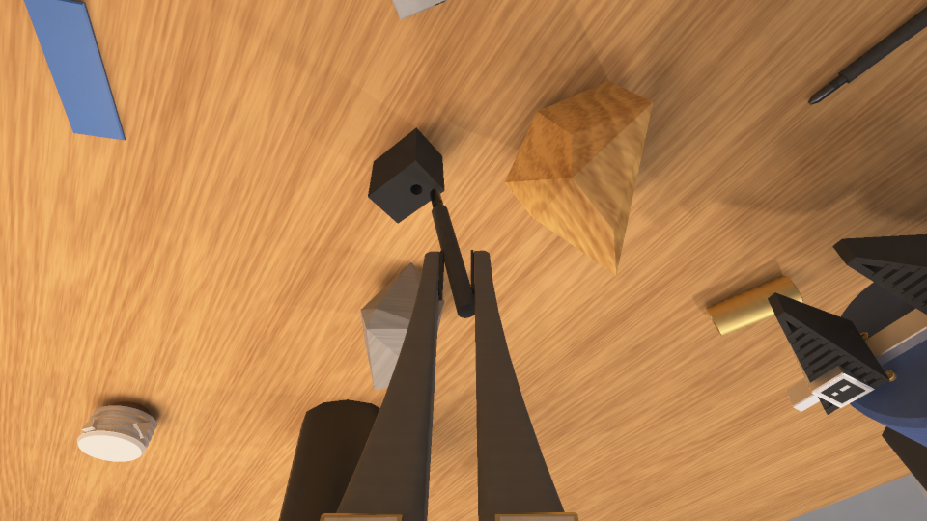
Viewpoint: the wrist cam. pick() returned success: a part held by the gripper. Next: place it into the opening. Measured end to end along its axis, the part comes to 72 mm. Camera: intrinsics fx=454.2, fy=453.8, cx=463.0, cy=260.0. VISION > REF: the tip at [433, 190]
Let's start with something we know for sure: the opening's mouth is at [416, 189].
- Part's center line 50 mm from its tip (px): [454, 265]
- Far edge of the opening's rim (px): [416, 194]
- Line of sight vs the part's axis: 34°
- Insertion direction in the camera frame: [-0.07, -0.66, 0.75]
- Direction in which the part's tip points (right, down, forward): [-0.20, -0.66, 0.73]
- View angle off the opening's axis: 32°
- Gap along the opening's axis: 3 mm
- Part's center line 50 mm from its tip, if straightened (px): [436, 266]
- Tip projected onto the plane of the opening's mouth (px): [433, 187]
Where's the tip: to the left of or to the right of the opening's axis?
Right
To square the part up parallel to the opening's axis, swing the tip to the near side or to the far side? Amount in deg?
0°
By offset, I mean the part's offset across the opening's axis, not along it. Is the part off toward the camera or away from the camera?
toward the camera
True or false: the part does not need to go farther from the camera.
False
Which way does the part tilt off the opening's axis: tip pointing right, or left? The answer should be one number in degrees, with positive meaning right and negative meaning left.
-8
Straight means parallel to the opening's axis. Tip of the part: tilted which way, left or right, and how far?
8° to the left
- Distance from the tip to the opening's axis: 8 mm
